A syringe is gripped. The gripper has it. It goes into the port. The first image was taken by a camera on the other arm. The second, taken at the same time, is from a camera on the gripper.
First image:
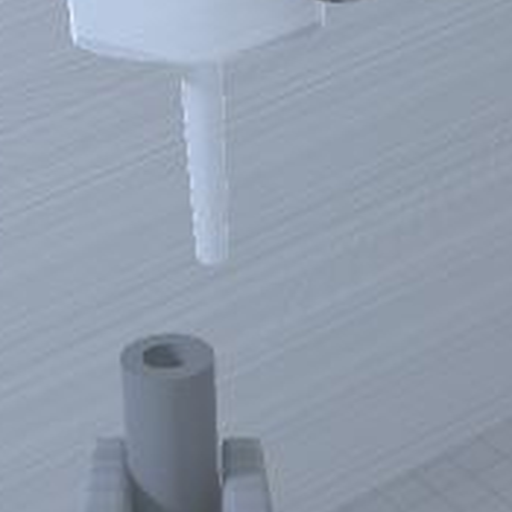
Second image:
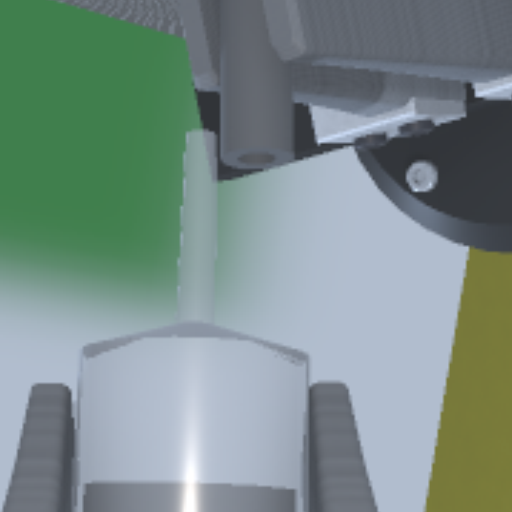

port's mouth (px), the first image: (167, 356)
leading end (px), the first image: (212, 257)
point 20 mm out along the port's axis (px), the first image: (155, 134)
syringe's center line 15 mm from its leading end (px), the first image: (203, 105)
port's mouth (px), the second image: (257, 158)
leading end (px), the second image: (201, 134)
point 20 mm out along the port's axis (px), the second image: (260, 337)
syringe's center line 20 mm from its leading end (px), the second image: (195, 333)
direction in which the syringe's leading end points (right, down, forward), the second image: [0.03, -0.98, 0.21]
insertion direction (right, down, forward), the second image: [0.00, -0.98, 0.21]
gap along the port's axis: 2 mm
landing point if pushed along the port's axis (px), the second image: (201, 115)
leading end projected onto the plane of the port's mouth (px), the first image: (213, 276)

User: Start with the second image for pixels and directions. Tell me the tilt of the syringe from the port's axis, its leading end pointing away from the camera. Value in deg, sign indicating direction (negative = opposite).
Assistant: 0

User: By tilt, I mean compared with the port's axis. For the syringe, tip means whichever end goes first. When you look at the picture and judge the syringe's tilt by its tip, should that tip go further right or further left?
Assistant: The tip should go further left.

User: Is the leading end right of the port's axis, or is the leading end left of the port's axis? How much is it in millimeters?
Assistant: 6 mm left

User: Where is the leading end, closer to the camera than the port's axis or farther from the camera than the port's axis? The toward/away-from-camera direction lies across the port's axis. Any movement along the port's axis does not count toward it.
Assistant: closer

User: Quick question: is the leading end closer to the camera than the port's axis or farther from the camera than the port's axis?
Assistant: closer

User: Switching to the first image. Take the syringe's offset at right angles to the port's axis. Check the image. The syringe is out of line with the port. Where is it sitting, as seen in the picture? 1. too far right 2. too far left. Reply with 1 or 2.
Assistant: 1

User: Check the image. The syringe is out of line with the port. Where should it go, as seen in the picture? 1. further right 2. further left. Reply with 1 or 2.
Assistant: 2

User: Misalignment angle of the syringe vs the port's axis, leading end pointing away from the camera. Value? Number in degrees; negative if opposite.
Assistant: -1
